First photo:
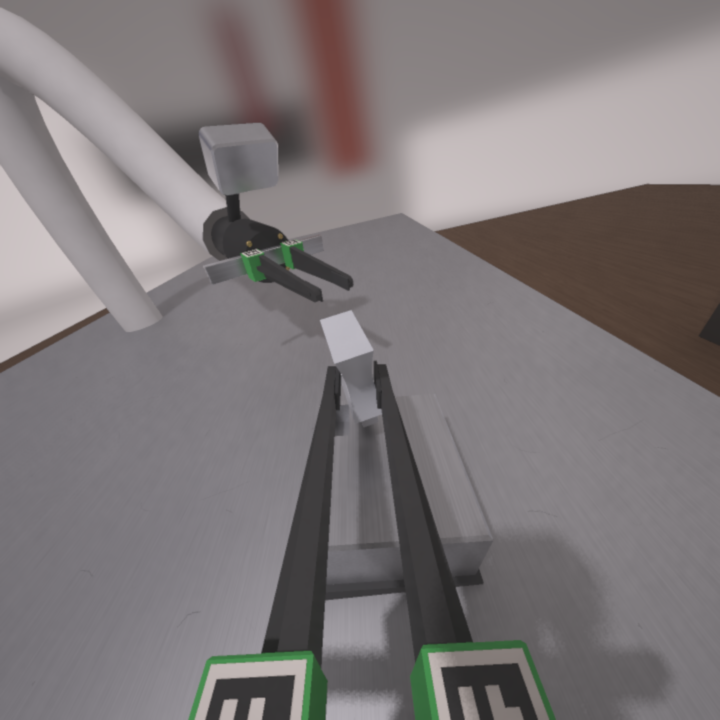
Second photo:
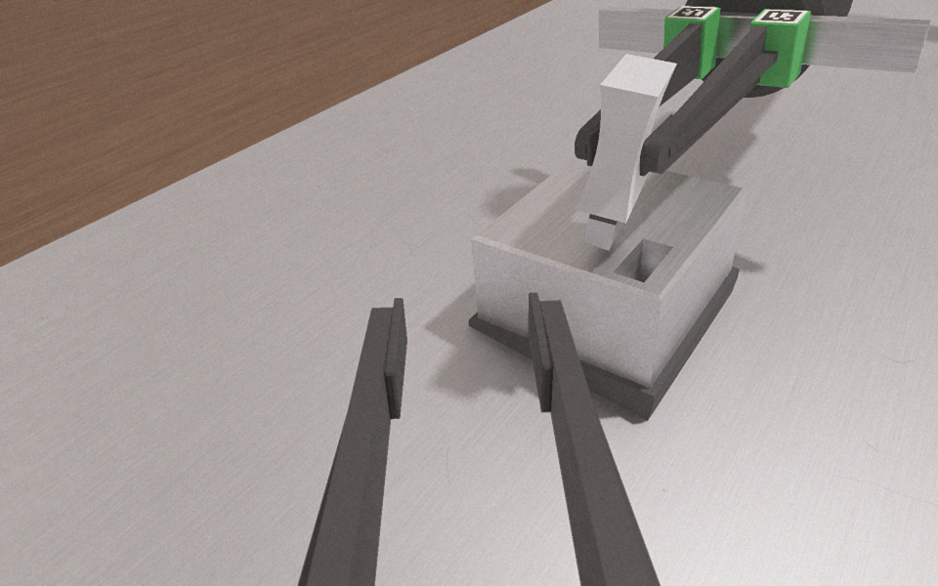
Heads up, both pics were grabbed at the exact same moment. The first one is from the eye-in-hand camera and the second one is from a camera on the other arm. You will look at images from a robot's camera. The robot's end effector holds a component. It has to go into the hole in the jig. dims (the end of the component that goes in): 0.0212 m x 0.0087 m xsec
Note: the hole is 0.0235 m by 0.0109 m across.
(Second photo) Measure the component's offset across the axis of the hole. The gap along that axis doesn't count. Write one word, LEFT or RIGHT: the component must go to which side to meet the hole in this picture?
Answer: RIGHT

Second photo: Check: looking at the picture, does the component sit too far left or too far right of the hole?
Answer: Too far left

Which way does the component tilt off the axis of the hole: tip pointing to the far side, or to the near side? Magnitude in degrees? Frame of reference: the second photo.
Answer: 3 degrees to the near side

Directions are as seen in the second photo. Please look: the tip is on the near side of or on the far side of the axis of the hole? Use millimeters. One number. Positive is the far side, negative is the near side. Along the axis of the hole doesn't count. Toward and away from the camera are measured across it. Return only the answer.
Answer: 6

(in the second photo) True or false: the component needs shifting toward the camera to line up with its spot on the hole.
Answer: True

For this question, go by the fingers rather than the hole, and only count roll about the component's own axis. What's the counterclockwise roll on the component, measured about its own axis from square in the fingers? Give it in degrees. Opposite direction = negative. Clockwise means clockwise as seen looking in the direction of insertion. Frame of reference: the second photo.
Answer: 14

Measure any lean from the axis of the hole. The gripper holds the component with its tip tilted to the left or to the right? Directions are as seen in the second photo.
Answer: The tip is tilted to the left.

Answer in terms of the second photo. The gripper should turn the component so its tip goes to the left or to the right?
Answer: So the tip goes to the right.

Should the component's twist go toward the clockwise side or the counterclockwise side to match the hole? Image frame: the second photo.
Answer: clockwise
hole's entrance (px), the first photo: [340, 419]
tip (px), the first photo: [365, 410]
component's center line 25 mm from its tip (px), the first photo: [356, 380]
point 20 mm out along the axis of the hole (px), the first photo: [335, 393]
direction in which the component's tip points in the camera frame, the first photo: [0.19, 0.74, 0.64]
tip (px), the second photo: [603, 233]
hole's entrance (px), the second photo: [643, 259]
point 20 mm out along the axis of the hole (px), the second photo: [649, 207]
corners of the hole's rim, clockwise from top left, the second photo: [643, 238], [673, 247], [644, 282], [612, 272]
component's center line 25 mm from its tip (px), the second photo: [619, 165]
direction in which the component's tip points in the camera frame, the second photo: [-0.08, 0.80, 0.59]
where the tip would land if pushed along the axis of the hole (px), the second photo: [602, 246]
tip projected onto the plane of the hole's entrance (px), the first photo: [366, 417]
